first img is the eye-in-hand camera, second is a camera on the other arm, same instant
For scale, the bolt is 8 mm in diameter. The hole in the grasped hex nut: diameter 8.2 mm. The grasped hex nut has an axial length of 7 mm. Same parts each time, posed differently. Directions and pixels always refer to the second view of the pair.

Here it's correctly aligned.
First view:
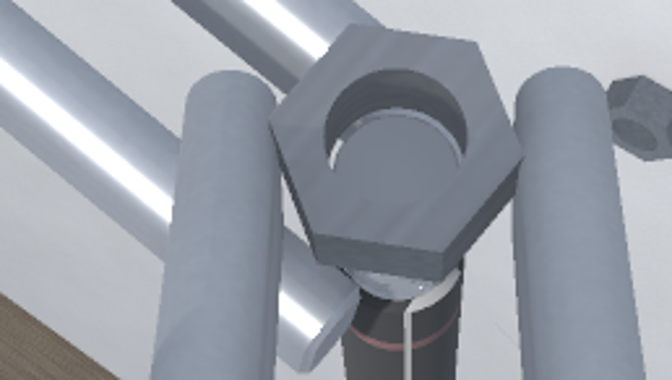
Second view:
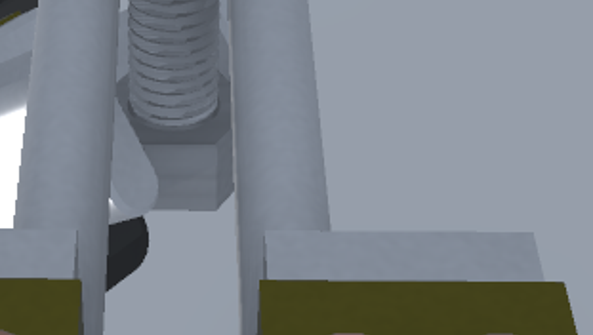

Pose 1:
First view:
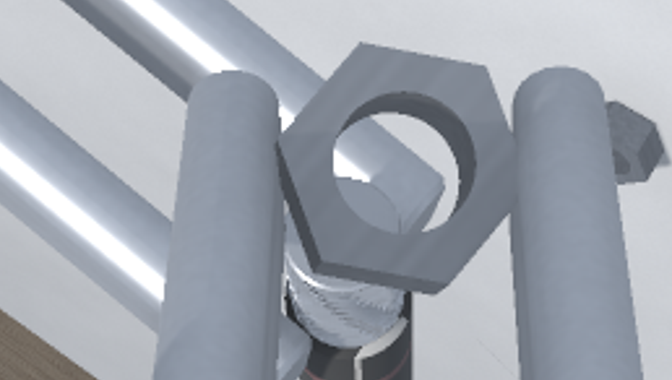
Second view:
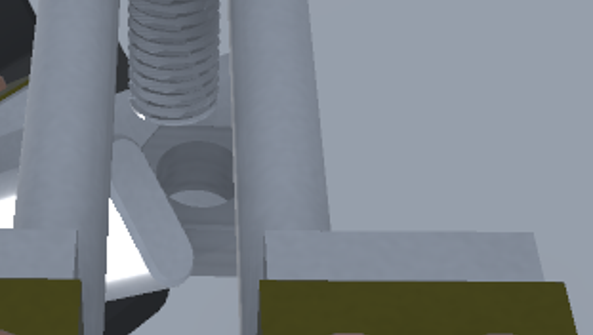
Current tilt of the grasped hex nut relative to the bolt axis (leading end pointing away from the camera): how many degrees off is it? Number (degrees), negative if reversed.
-11
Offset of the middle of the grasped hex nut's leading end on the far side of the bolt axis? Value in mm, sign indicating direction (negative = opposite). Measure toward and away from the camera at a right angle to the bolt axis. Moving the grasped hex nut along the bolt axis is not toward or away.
2.2
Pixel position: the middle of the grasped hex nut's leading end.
(200, 173)
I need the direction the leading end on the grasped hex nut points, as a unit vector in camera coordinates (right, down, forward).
[0.03, -0.76, -0.65]

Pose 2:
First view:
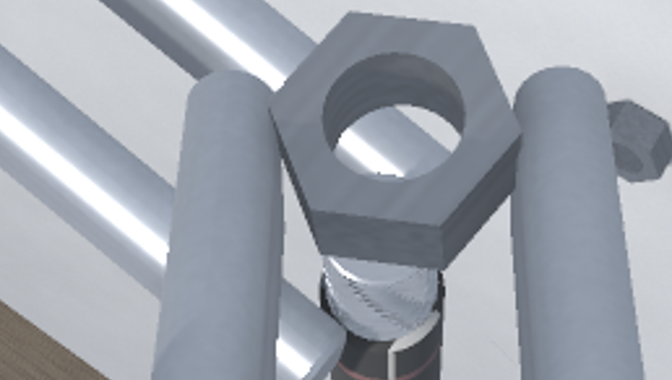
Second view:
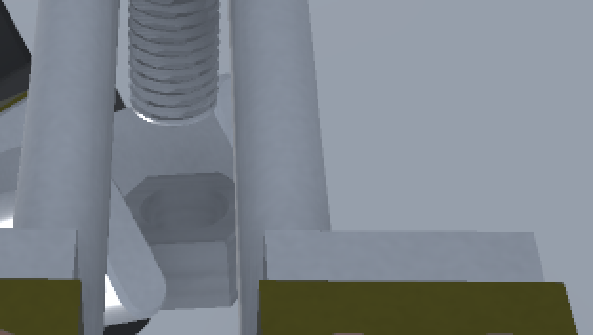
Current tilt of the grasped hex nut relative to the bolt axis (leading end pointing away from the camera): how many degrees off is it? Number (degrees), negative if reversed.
7
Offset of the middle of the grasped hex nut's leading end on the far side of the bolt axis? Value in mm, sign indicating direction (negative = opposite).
1.0
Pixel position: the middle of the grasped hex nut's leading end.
(184, 207)
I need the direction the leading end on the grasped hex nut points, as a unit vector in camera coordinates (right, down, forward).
[-0.07, -0.92, -0.39]

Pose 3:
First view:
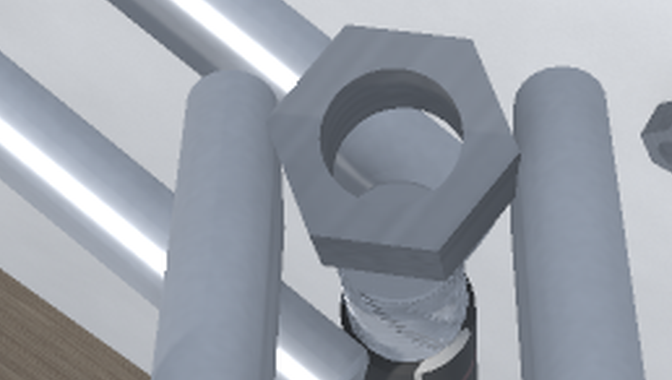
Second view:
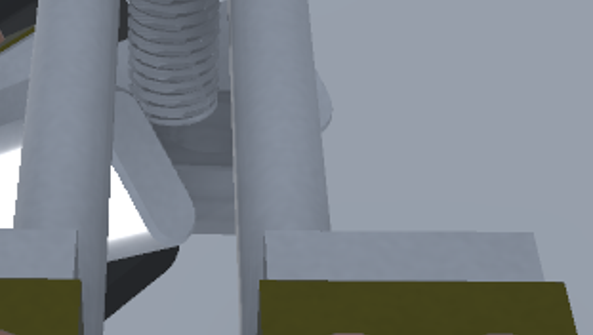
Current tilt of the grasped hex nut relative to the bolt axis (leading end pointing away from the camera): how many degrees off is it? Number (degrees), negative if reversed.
2
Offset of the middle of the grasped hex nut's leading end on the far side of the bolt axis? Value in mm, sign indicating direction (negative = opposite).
-2.3
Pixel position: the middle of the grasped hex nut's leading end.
(210, 126)
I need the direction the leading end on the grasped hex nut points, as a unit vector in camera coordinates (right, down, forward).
[0.02, -0.89, -0.46]
